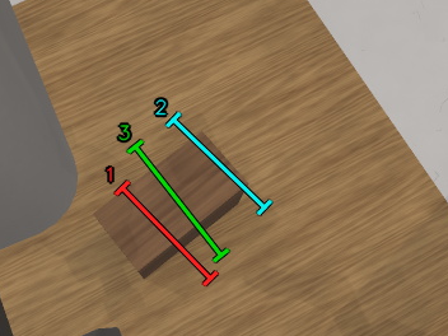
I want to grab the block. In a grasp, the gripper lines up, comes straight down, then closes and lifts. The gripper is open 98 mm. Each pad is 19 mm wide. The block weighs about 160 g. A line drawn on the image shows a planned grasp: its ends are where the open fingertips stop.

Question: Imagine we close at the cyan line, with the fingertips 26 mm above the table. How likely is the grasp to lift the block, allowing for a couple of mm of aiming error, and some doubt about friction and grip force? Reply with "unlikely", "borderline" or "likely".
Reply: likely
